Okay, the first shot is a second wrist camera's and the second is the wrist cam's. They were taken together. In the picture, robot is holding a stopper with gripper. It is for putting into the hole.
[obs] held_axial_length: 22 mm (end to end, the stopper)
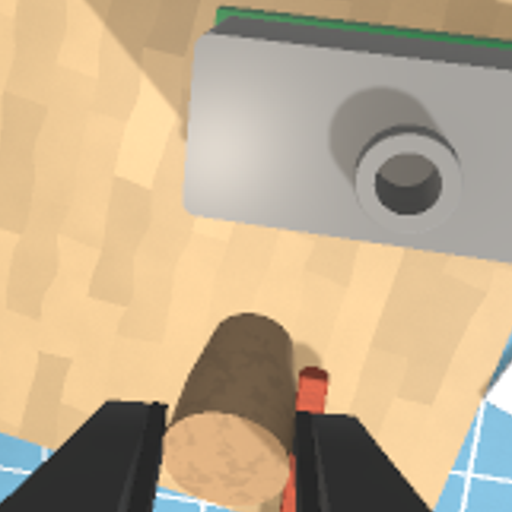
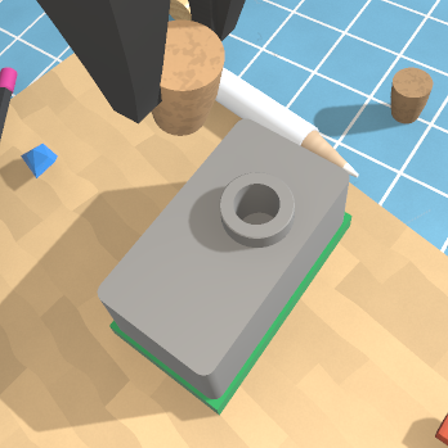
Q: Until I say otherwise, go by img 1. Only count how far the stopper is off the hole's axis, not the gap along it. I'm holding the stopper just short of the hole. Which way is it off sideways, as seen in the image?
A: Left.
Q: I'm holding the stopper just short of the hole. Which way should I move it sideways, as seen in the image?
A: Right.
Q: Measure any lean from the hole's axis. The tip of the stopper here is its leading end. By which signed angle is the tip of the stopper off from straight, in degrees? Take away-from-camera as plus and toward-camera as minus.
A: -11°
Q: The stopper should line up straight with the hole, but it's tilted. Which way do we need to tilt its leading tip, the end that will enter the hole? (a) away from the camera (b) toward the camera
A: a
